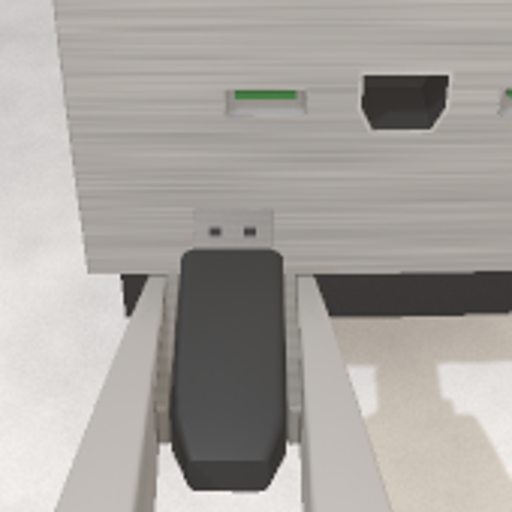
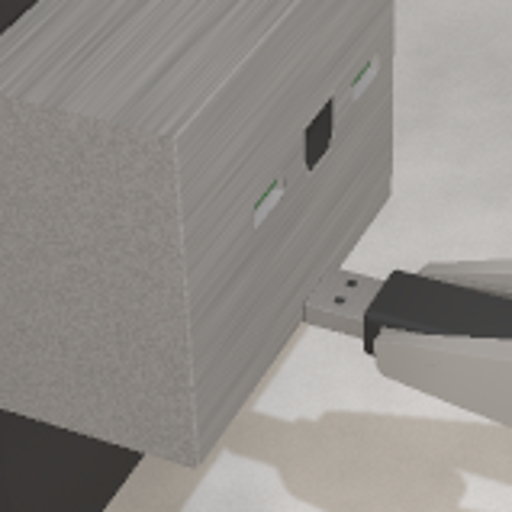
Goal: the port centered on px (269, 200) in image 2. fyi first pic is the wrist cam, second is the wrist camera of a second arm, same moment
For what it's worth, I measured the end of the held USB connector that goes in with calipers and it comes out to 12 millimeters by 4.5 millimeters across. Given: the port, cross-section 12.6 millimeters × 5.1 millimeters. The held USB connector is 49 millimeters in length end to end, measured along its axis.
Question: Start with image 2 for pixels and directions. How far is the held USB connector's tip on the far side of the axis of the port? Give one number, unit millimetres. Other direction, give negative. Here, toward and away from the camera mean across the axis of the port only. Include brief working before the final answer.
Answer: Image 2: leading end at [316, 294], port at [269, 200]
Image 1: leading end at [233, 218], port at [265, 103]
Let g be the gap along the axis, d the offset away from image 2's camera, and s the offset downward in image 2
s ≈ 14.0 mm
In image 2 it looks 12.3 mm out along the axis: 0.93 g + 0.36 d - 0.01 s = 12.3
In image 1 it looks -5.3 mm across the axis (right is positive): 0.76 d - 0.66 s = -5.3
Solving: g = 11.4 mm, d = 5.2 mm
Final answer: 5.2
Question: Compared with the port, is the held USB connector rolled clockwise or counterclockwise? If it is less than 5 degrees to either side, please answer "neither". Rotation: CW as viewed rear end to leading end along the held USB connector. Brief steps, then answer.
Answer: Across its leading end, its midline runs from [316, 284] to [316, 304]
Matched to the port, that would run from [316, 284] to [316, 303]
So it's rolled about 0°
Final answer: neither
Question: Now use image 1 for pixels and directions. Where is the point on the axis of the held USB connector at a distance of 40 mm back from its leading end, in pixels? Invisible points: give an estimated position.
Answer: [229, 419]
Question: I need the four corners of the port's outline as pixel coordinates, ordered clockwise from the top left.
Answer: [224, 89], [306, 89], [305, 116], [225, 116]
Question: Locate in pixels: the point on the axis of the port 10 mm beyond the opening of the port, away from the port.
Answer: [266, 142]
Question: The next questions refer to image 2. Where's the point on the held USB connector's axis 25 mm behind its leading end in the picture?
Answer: [448, 329]
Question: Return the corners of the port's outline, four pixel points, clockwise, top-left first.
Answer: [283, 169], [284, 192], [254, 231], [253, 207]
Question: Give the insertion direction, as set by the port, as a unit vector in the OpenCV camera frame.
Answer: [-0.91, -0.24, 0.35]
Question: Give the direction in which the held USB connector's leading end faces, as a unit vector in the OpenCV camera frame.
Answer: [-0.91, -0.24, 0.35]
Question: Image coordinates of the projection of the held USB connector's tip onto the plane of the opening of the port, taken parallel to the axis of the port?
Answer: [259, 278]
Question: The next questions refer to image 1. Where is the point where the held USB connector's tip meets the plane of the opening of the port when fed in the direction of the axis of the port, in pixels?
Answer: [234, 172]
